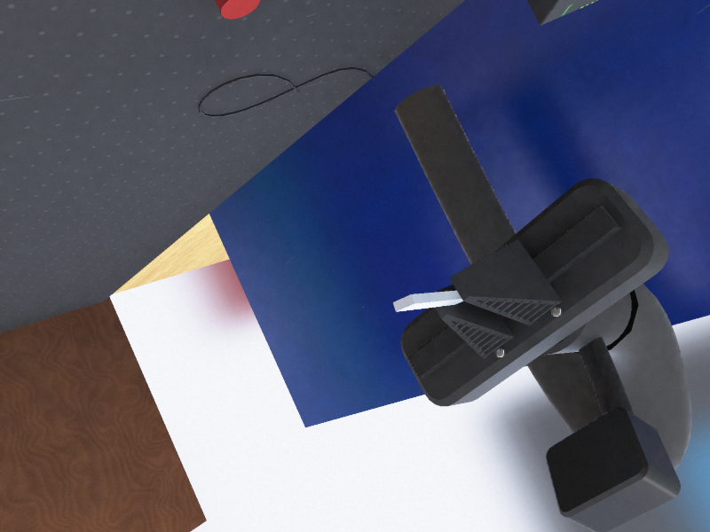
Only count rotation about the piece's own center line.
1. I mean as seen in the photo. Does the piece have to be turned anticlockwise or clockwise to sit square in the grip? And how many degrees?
Anticlockwise, 16°

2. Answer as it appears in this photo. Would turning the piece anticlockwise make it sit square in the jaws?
Yes
